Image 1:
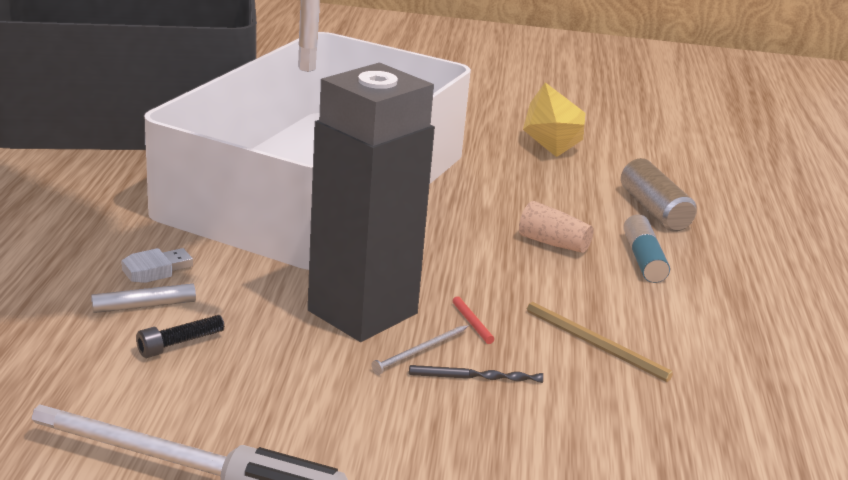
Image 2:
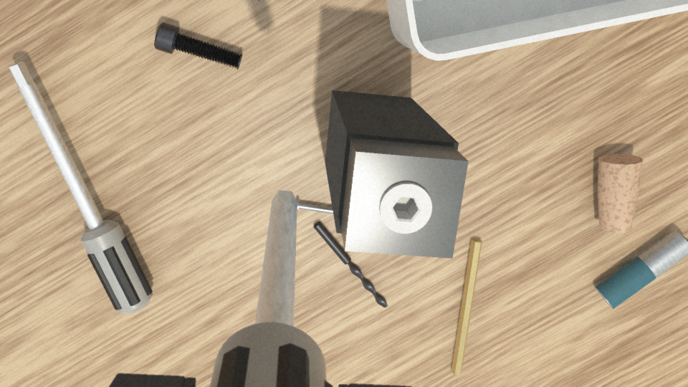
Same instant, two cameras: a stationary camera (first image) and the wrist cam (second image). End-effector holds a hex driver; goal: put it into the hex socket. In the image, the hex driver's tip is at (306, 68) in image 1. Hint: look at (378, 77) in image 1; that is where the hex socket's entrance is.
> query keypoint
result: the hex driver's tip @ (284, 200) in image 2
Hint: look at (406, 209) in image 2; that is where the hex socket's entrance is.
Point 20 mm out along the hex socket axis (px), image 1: (381, 32)
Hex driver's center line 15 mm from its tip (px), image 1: (308, 33)
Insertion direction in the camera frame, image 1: [-0.08, 0.88, 0.47]
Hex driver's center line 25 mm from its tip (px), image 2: (281, 234)
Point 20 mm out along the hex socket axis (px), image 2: (417, 231)
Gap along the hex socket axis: 0.0109 m
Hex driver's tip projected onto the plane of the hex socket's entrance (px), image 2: (285, 189)
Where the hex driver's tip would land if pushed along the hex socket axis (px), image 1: (305, 94)
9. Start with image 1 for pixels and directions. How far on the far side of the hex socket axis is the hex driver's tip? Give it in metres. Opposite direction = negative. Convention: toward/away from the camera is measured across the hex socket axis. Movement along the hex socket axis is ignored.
-0.0245
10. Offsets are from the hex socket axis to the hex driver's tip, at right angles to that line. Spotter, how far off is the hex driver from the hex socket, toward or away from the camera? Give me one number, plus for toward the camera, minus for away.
+24.5 mm
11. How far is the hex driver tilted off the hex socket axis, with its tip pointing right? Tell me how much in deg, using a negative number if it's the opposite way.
-1
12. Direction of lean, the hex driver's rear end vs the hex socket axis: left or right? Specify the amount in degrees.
1° right
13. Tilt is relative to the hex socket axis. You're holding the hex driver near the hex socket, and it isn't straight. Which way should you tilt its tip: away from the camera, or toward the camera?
toward
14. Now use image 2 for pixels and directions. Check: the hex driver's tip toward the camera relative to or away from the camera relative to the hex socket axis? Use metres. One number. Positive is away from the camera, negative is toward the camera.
-0.0153
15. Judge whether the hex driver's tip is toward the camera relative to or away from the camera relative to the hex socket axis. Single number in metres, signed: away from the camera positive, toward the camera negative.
-0.0153
